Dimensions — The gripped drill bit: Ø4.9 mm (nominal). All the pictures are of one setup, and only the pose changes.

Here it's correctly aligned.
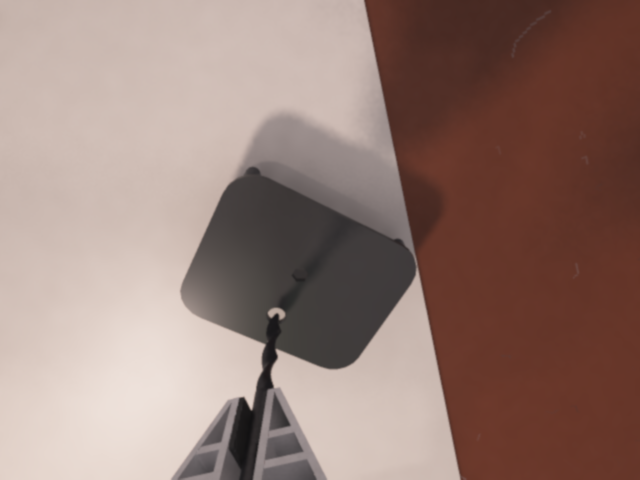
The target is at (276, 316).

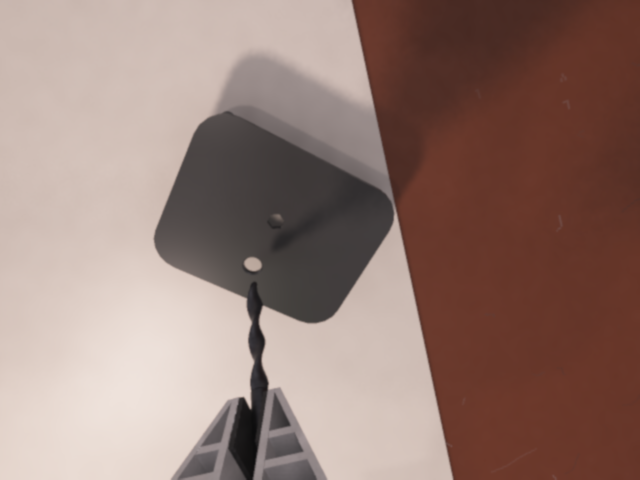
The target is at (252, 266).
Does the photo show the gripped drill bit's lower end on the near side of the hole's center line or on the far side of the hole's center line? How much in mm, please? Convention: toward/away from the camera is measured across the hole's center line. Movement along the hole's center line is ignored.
1 mm to the far side
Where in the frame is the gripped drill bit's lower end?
(253, 286)

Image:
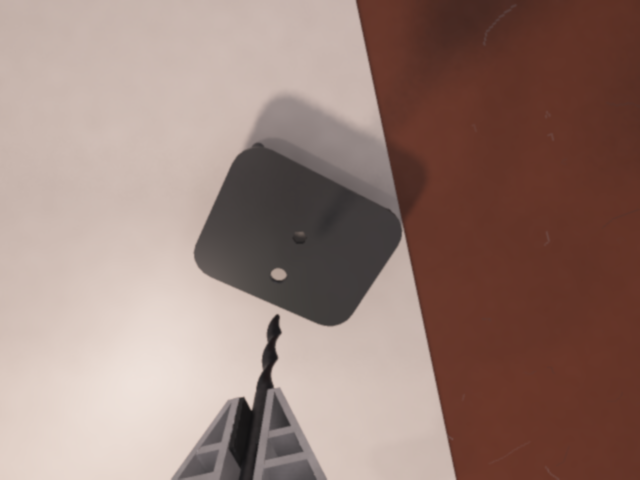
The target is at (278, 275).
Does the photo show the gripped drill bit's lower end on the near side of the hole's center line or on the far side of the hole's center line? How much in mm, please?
3 mm to the far side
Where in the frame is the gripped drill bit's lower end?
(276, 319)

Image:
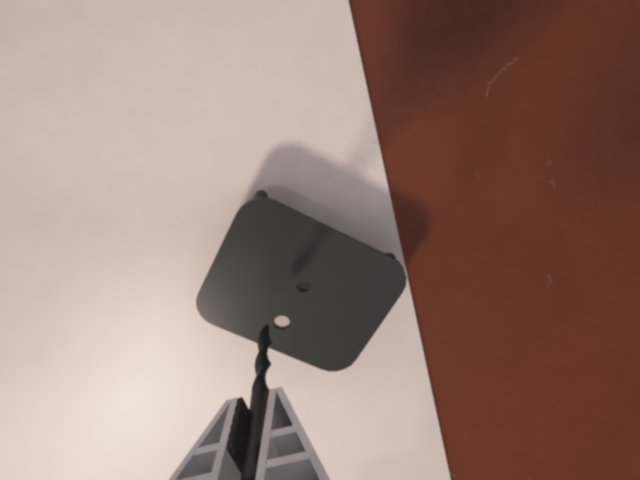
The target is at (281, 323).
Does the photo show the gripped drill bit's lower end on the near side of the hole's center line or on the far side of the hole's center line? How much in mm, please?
6 mm to the near side
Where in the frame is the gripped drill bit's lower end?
(266, 330)

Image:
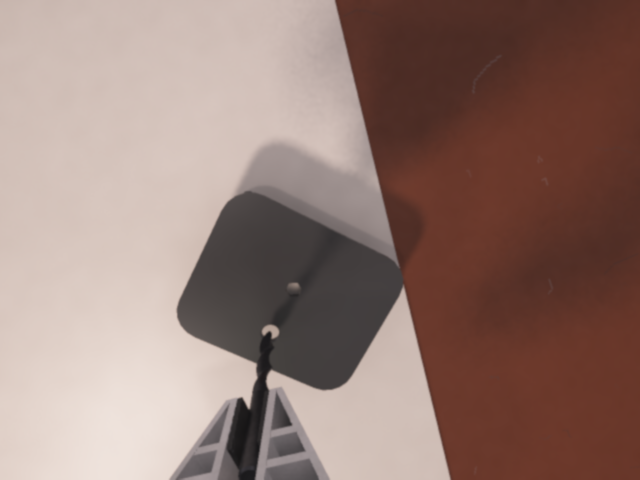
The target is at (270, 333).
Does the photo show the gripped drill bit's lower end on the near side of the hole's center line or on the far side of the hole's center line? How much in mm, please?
0 mm
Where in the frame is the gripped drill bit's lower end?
(268, 337)

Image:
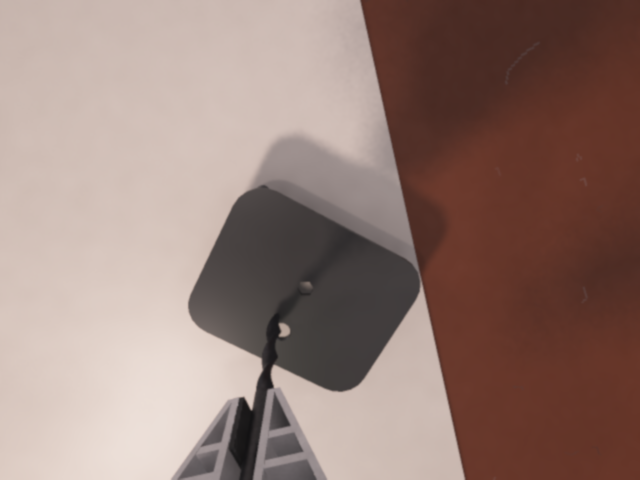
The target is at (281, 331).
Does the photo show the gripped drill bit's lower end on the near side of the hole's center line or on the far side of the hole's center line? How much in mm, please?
4 mm to the near side
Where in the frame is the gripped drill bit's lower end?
(275, 318)

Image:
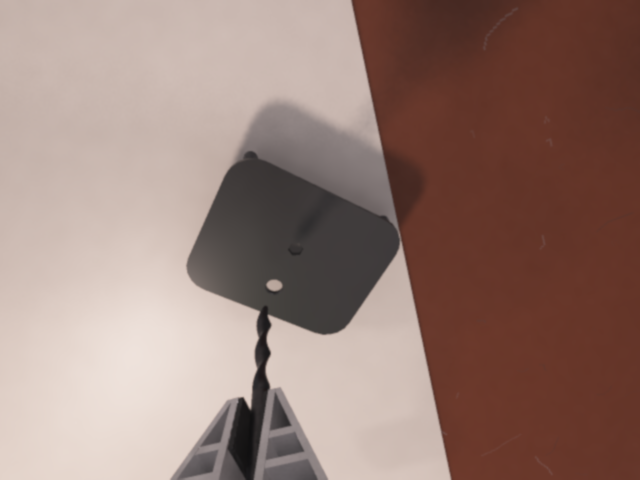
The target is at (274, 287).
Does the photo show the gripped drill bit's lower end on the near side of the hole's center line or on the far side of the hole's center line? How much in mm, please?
3 mm to the near side
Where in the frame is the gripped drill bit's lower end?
(264, 311)

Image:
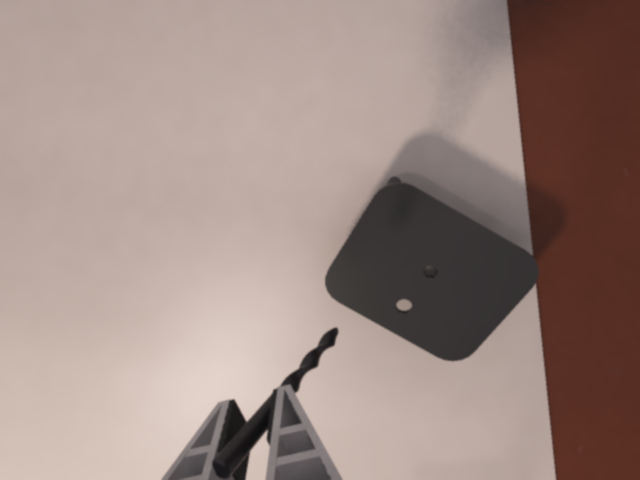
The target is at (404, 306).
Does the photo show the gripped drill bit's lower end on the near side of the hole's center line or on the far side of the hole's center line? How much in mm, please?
4 mm to the near side
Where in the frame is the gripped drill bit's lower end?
(334, 333)
